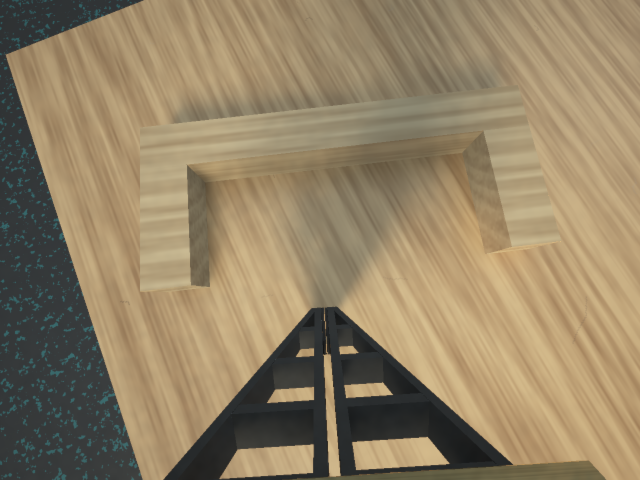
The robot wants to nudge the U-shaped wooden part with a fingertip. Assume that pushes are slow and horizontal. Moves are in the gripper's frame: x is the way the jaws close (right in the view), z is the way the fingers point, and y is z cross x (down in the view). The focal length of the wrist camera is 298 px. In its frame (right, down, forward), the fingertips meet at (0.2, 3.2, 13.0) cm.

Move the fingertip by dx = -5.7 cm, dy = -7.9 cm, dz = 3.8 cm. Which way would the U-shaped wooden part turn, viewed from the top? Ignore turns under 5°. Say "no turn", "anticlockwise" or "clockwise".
clockwise
